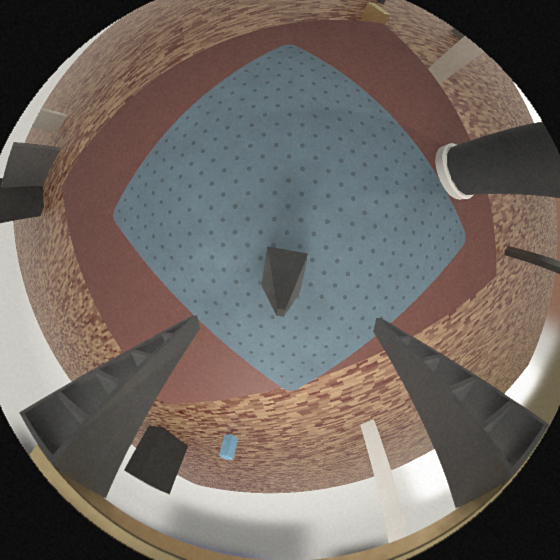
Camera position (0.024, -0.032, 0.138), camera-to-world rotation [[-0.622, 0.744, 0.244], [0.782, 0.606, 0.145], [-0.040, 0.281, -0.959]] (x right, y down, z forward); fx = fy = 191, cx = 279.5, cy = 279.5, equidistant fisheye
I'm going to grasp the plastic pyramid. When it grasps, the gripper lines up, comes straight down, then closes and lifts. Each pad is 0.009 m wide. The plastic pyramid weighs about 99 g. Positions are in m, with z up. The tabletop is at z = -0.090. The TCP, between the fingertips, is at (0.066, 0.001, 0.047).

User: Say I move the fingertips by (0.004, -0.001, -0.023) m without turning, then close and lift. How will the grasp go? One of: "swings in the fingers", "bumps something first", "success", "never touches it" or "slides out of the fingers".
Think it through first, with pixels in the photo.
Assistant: Open fingertips: (208, 309) and (356, 312)
Their height above the table: 0.114 m
Way in: clear.
The fingers overlap it by 0.005 m from their tips.
Width at the pads: 0.007 m
Once gripped, the pads press on it about 10° from head-on.
Weight: about 99 g
Center of mass: (283, 276), 0.001 m horizontally from the middle of where it's gripped
The pads can hold that.
Answer: success
